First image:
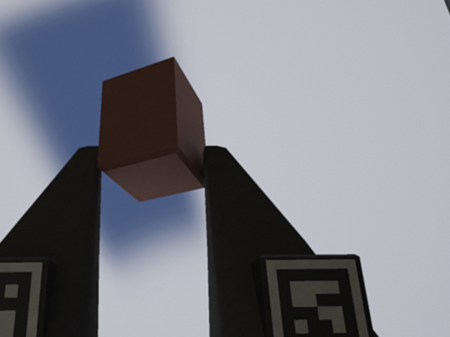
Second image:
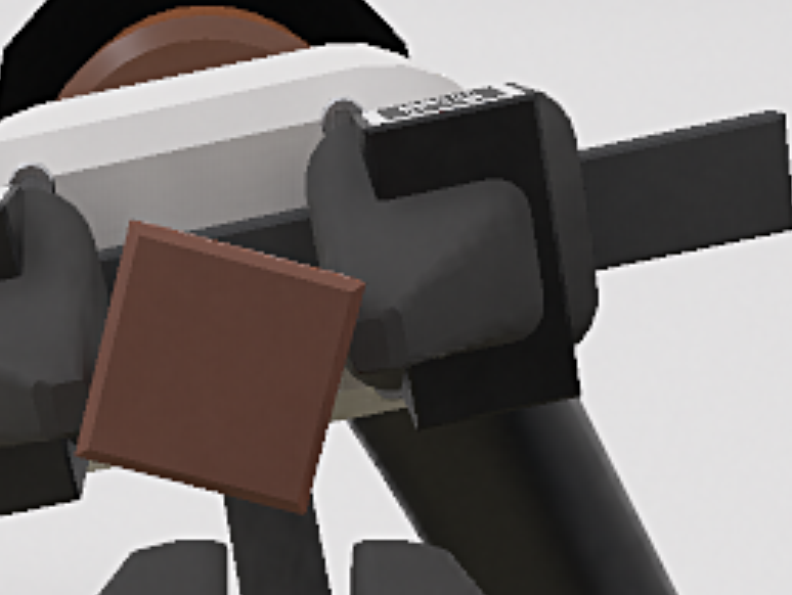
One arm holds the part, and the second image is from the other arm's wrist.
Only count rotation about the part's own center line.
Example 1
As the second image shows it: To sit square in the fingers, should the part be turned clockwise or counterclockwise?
Counterclockwise
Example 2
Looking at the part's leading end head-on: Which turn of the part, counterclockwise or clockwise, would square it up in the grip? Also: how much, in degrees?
Counterclockwise, 26 degrees
